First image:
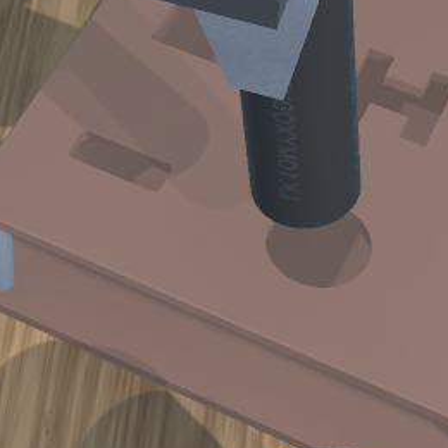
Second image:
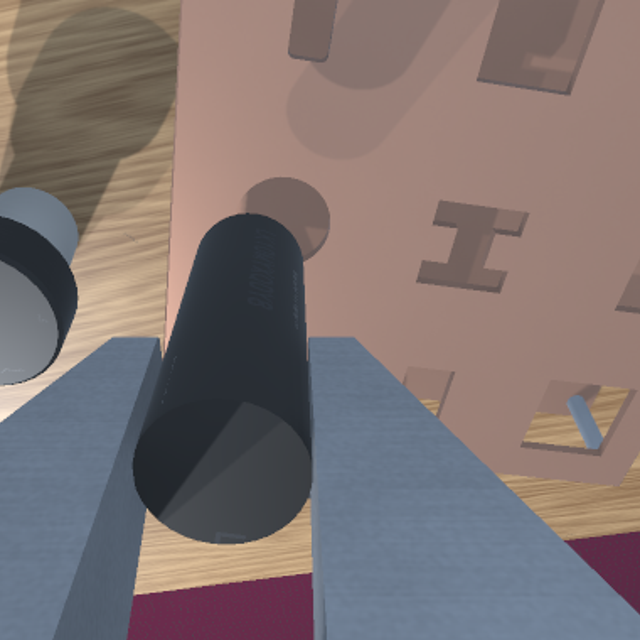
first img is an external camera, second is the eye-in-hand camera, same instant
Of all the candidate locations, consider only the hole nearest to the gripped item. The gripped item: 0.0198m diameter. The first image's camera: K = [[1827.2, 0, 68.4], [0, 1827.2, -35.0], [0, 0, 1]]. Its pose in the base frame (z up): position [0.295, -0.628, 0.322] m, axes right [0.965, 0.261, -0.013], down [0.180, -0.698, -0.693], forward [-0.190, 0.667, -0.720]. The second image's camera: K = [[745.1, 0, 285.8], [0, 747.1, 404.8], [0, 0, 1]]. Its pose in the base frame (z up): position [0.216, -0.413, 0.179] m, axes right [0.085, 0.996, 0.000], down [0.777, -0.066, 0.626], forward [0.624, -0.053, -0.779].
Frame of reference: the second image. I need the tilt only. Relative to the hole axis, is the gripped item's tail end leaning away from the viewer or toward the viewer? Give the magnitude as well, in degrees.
toward, 8°

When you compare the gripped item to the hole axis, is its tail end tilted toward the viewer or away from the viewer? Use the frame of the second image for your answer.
toward

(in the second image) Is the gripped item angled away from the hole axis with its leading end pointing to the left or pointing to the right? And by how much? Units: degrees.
right, 1°

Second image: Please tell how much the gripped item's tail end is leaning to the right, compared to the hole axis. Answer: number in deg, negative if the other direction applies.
-1

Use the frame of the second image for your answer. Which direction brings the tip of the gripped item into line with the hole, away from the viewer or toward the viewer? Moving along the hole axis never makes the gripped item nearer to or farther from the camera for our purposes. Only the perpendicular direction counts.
away

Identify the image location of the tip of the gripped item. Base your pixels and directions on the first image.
(305, 184)

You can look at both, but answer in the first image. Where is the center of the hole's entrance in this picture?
(318, 243)

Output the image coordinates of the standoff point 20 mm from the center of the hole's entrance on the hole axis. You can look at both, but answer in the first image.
(327, 179)

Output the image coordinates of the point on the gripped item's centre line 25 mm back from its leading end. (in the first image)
(298, 91)

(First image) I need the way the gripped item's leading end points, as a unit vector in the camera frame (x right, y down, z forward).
[0.14, 0.72, 0.68]

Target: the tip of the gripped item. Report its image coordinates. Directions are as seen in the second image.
(249, 266)

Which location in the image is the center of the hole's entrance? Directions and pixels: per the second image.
(282, 223)

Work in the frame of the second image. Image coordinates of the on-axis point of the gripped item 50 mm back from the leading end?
(231, 410)

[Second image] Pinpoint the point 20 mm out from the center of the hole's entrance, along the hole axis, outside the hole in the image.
(282, 269)

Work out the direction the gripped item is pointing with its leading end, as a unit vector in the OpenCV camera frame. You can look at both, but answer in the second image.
[0.00, -0.52, 0.86]

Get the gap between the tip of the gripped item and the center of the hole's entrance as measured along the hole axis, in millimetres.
24 mm

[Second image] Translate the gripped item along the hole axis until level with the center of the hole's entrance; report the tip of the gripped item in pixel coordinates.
(254, 209)

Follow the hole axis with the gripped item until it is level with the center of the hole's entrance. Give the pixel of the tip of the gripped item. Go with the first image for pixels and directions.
(295, 263)
